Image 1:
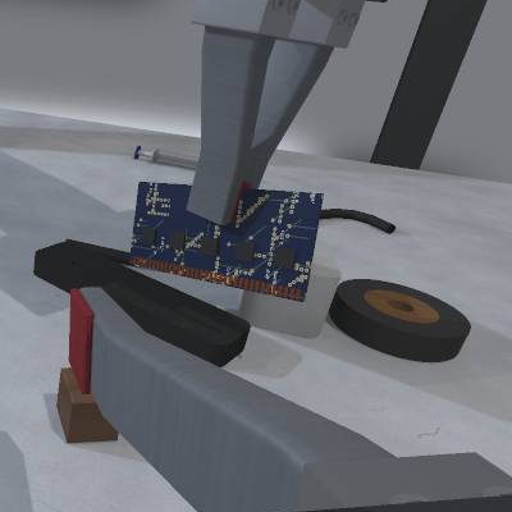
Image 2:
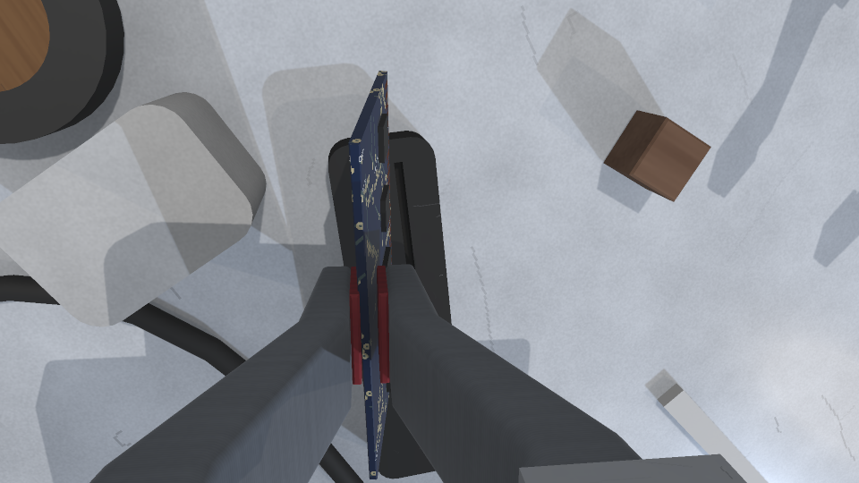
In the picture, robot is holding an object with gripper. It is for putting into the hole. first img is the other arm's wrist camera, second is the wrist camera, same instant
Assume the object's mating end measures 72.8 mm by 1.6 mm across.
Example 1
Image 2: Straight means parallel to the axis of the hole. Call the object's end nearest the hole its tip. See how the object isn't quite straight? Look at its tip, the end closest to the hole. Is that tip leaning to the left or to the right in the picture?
Right
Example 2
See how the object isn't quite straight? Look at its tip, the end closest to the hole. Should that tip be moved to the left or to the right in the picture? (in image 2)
Left
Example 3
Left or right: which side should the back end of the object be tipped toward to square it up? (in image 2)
Right
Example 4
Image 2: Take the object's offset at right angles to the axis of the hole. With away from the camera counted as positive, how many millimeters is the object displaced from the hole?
-24.2 mm
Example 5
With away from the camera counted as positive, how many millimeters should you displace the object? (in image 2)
24.2 mm
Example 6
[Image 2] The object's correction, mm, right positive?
1.6 mm
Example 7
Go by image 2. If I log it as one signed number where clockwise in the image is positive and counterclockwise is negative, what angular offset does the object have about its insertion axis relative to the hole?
6°
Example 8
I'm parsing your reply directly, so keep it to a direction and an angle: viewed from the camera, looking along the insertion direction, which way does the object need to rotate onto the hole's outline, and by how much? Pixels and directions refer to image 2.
counterclockwise 6°
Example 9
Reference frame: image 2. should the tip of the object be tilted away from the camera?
yes
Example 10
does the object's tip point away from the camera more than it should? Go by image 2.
no
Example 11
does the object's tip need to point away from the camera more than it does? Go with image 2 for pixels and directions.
yes
